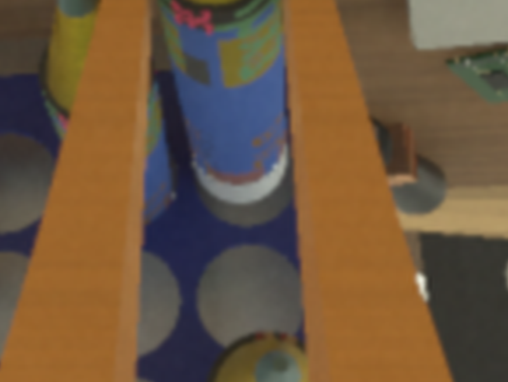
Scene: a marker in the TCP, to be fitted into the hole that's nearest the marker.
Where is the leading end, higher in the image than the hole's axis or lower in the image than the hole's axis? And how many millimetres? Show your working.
Leading end at [240, 159], hole at [245, 173]
Gap along the axis ≈ 3.1 mm
Pushed straight in, it lands at [239, 164]
Its miss has a component of 9.2 px up in the image
Scale that way ≈ 4.98 px/mm
Offset = 9.2 / 4.98 = 1.8 mm
Answer: Higher, 1.8 mm

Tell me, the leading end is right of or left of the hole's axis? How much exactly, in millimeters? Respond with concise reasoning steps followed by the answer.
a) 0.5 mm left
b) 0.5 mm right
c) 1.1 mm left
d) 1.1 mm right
Leading end at [240, 159], hole at [245, 173]
Gap along the axis ≈ 3.1 mm
Pushed straight in, it lands at [239, 164]
Its miss has a component of 5.8 px left
Scale that way ≈ 5.07 px/mm
Offset = 5.8 / 5.07 = 1.1 mm
Answer: c

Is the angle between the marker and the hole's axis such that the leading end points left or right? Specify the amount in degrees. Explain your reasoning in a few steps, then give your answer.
Leading end at [240, 159]
50 mm back along its center line: [228, 65]
If it were straight, that would be at [244, 75]
The difference has a component of 15.4 px left
At about 6.24 px/mm, that's 15.4 / 6.24 = 2.5 mm
Its tail end leans asin(2.5 / 50) = 3° that way, so its leading end points right
Answer: Right, 3°

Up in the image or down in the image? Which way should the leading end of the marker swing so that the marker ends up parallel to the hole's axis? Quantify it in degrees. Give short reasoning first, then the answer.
Leading end at [240, 159]
50 mm back along its center line: [228, 65]
If it were straight, that would be at [244, 75]
The difference has a component of 11.2 px up in the image
At about 5.92 px/mm, that's 11.2 / 5.92 = 1.9 mm
Its tail end leans asin(1.9 / 50) = 2° that way, so its leading end points down in the image
Answer: Up, 2°
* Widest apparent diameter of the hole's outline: 105 px
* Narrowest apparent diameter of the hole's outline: 102 px
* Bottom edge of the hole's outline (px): [247, 225]
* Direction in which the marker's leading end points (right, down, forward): [0.08, 0.46, 0.88]
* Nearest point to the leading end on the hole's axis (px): [246, 169]
